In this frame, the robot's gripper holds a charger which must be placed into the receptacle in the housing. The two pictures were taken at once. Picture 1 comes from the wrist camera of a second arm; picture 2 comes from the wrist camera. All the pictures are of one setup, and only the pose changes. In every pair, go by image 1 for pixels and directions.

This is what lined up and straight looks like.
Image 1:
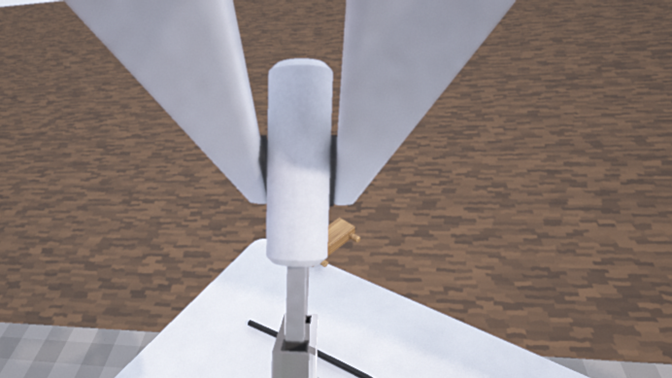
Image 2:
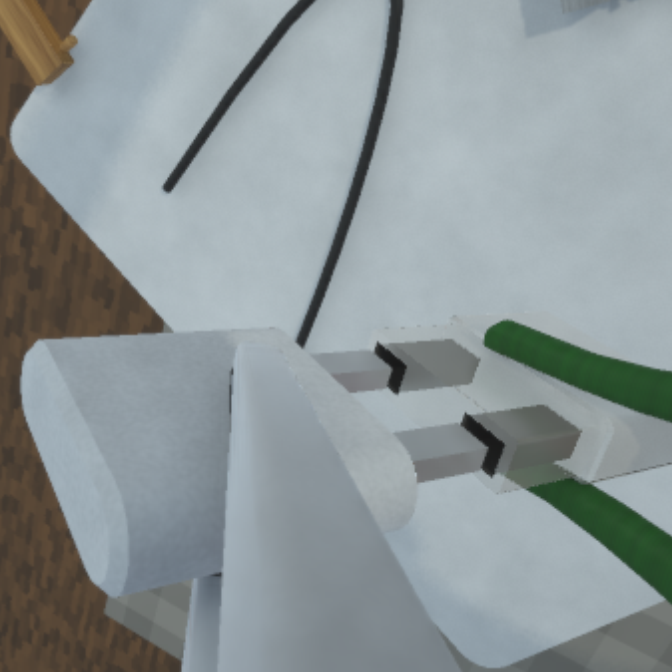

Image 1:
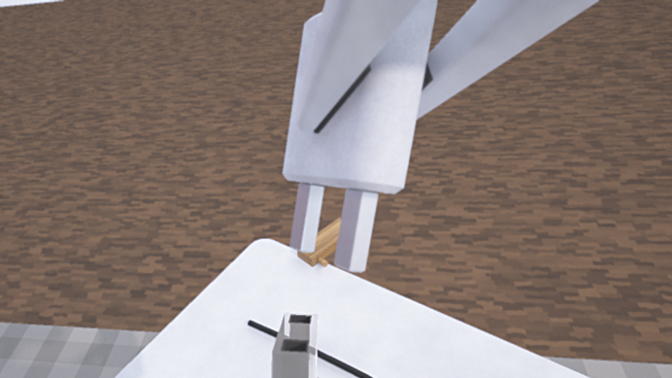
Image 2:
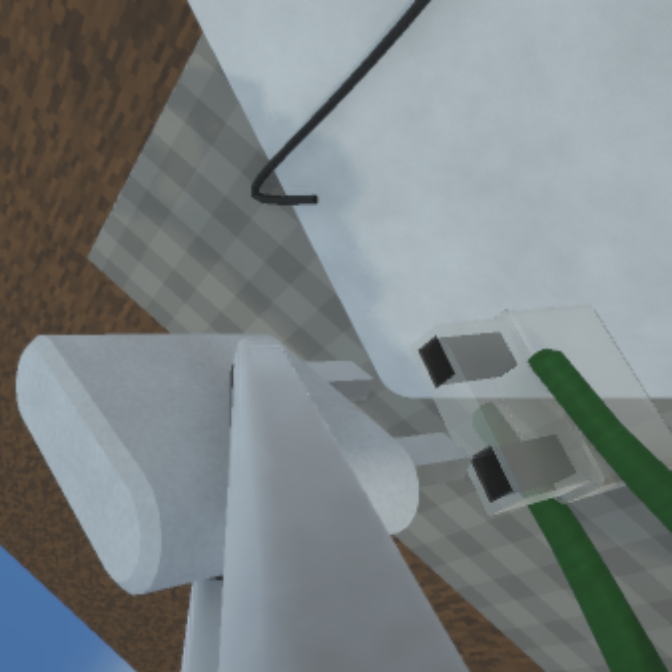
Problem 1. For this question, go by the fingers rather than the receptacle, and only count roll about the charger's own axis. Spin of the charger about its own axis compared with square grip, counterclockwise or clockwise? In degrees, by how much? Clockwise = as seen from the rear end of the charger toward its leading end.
0 deg
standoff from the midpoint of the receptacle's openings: 18 mm

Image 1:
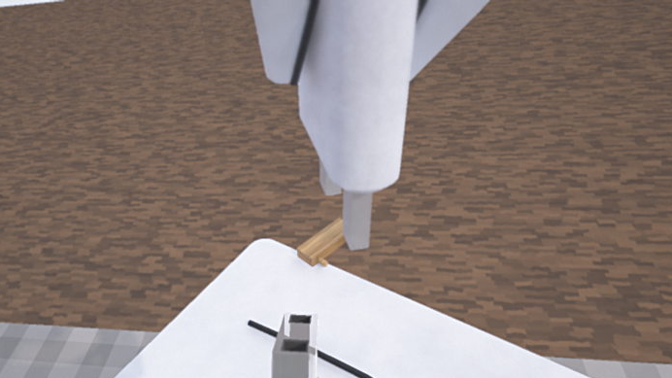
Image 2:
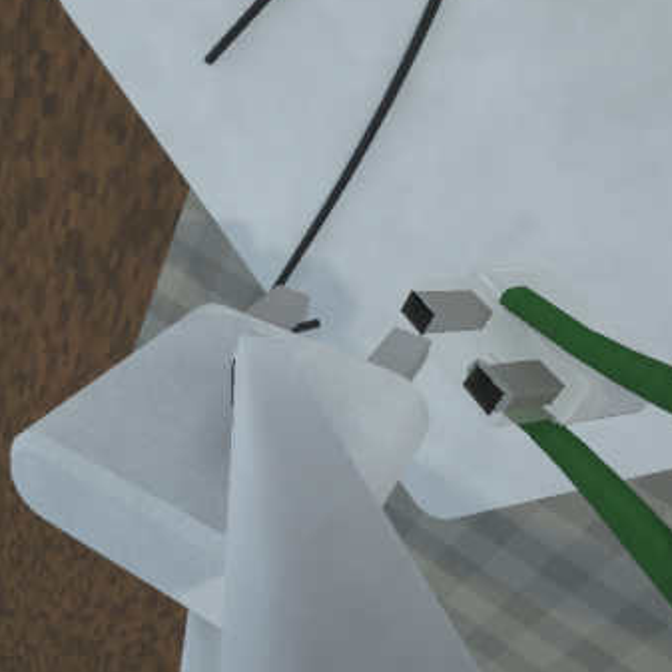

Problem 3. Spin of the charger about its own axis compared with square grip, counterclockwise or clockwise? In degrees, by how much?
counterclockwise, 3 deg
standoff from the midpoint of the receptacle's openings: 30 mm

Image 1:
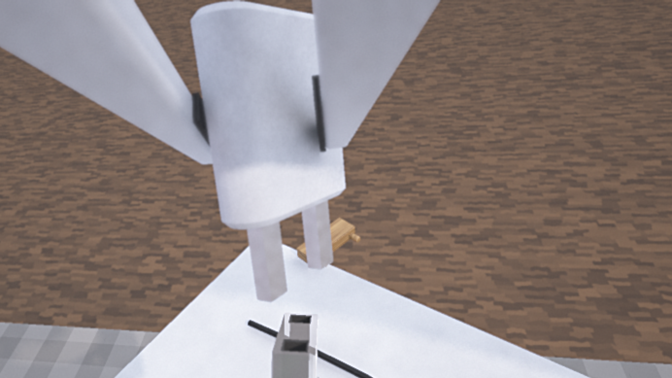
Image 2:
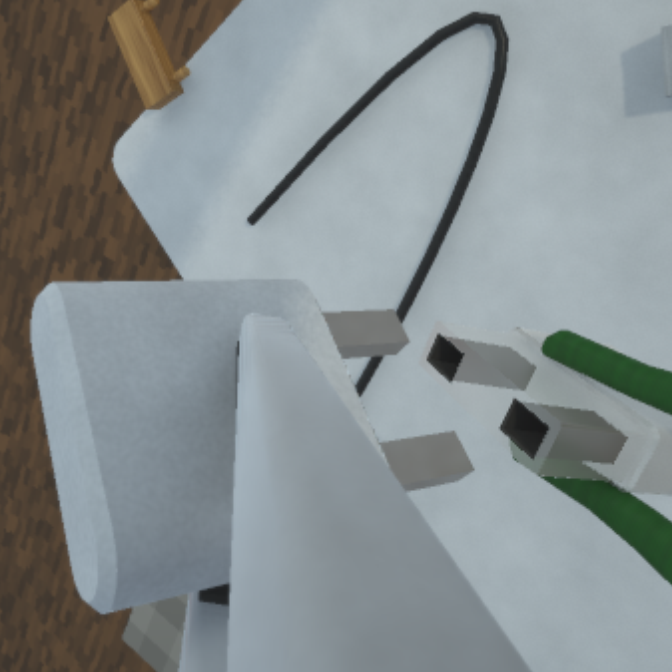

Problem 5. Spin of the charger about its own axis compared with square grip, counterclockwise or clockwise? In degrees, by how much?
clockwise, 29 deg
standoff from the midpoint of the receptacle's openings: 13 mm
